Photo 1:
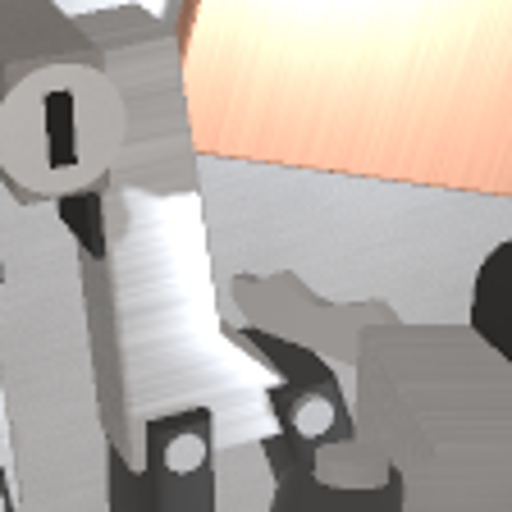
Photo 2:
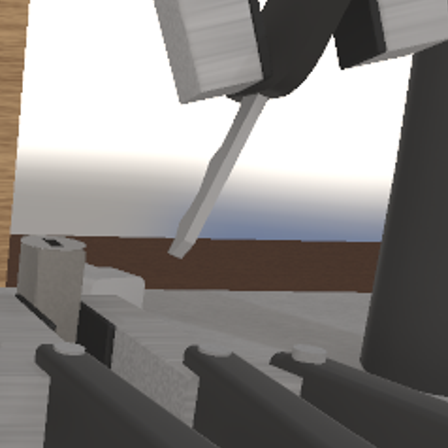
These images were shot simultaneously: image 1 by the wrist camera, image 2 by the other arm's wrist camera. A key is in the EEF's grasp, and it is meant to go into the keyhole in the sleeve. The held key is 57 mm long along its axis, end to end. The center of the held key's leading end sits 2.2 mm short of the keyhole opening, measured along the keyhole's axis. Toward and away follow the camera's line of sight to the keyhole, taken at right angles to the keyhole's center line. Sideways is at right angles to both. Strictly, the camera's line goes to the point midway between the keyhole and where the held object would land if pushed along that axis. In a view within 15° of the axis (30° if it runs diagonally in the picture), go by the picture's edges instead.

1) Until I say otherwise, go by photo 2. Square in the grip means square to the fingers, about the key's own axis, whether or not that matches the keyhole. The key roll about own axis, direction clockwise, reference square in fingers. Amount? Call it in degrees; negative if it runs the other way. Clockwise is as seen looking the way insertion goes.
-1
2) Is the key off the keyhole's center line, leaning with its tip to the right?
no
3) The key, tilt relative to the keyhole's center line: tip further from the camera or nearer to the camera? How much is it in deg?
12° nearer
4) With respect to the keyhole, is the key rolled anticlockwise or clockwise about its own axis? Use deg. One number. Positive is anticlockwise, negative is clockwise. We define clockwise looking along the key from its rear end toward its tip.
-8
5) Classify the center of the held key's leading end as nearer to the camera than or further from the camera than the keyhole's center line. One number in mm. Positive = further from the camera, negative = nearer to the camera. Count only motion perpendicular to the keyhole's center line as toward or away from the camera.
-11.3
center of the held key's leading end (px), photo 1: [238, 283]
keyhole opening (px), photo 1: [60, 129]
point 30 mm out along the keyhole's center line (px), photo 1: [177, 266]
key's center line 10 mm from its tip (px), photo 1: [312, 311]
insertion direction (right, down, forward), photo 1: [-0.33, -0.44, 0.84]
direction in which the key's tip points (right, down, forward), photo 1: [-0.65, -0.27, 0.71]
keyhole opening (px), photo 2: [52, 242]
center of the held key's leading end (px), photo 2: [174, 255]
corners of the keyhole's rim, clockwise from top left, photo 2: [41, 238], [54, 238], [65, 247], [51, 246]
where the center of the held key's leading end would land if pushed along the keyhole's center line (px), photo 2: [172, 268]
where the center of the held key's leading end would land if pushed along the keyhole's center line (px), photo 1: [229, 274]
